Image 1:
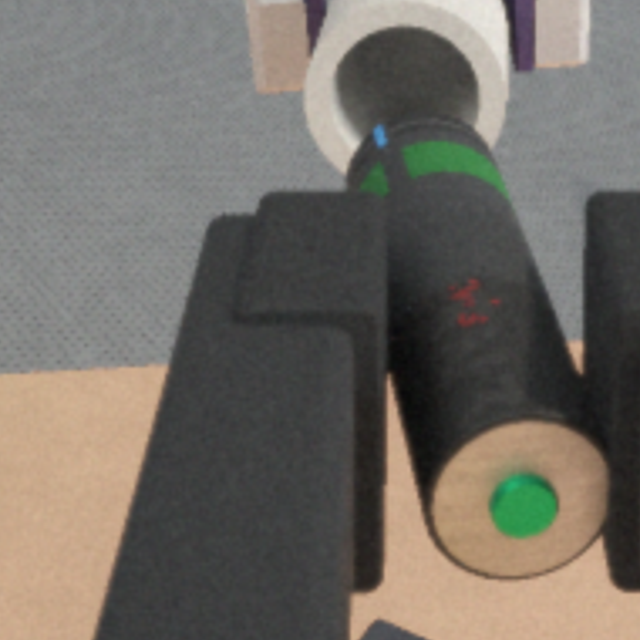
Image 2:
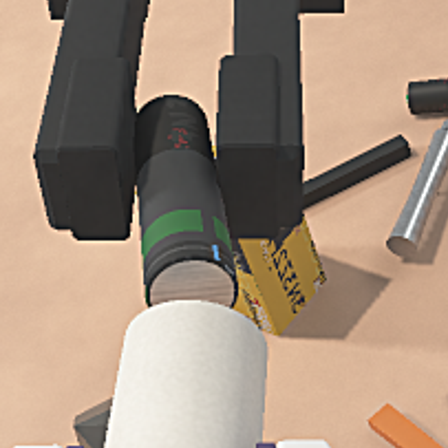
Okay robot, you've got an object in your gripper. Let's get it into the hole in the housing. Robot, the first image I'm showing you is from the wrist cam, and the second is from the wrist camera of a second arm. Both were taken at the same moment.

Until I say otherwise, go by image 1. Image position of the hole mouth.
(404, 98)
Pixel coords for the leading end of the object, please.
(420, 179)
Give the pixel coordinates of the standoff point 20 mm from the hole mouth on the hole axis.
(393, 164)
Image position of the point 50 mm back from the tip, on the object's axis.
(522, 500)
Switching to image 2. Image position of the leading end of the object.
(192, 294)
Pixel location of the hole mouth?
(196, 348)
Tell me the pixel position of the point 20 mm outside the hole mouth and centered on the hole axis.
(208, 247)
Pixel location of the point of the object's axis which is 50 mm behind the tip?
(170, 127)
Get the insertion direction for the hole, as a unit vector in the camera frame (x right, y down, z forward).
[-0.09, 0.73, -0.68]
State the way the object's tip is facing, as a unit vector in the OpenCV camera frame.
[0.09, 0.62, -0.78]
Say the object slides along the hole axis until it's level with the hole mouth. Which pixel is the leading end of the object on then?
(182, 364)
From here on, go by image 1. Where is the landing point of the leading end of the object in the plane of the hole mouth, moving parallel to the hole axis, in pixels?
(426, 134)
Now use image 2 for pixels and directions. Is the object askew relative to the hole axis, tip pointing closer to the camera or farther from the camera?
closer
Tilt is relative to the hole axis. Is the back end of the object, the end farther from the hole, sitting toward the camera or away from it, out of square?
Away from it
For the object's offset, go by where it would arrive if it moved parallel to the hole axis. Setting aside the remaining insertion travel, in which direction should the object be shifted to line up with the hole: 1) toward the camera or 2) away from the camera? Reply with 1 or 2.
1
